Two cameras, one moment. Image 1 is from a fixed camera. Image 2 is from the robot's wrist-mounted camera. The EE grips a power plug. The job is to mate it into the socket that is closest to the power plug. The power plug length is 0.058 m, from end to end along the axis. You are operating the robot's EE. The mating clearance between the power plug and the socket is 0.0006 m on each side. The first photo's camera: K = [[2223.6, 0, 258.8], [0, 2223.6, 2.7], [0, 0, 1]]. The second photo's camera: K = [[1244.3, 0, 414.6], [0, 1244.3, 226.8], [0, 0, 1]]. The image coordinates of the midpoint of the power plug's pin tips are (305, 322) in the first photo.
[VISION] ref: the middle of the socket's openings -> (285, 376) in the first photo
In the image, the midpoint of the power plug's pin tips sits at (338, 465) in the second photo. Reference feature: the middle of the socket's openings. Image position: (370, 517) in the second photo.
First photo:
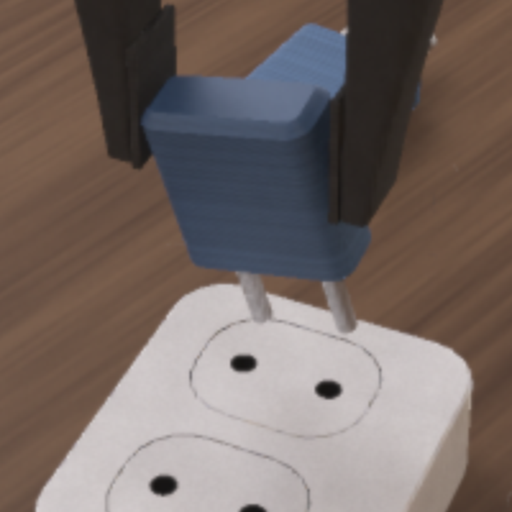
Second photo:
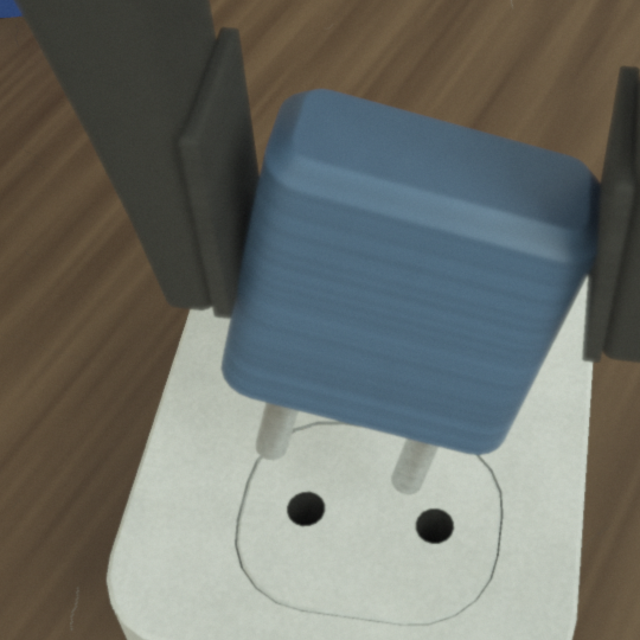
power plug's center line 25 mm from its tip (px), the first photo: (274, 229)
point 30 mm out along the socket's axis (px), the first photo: (286, 264)
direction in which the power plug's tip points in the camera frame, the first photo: [0.25, 0.80, 0.54]
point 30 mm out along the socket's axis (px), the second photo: (363, 406)
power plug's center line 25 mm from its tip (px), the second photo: (377, 353)
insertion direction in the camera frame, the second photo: [0.00, 0.65, 0.76]
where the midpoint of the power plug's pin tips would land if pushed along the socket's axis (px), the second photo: (343, 518)
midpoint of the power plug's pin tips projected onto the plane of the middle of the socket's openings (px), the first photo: (304, 379)

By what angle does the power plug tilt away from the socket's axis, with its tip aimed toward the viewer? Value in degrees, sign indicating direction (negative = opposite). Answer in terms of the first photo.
-1

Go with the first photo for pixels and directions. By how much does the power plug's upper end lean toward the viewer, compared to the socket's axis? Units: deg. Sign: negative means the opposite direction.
1

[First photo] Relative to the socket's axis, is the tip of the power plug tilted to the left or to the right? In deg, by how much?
14 deg right

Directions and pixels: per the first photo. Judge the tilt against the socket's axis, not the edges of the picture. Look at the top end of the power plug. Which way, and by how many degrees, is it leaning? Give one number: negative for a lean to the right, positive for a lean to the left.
+14°

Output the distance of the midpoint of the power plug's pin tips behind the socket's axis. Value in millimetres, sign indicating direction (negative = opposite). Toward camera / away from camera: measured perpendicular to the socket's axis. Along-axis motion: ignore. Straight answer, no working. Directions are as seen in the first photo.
-0.8

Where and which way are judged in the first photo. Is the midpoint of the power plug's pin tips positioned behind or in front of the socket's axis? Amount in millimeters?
0.8 mm in front

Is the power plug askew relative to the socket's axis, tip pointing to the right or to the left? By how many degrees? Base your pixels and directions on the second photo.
14 deg left
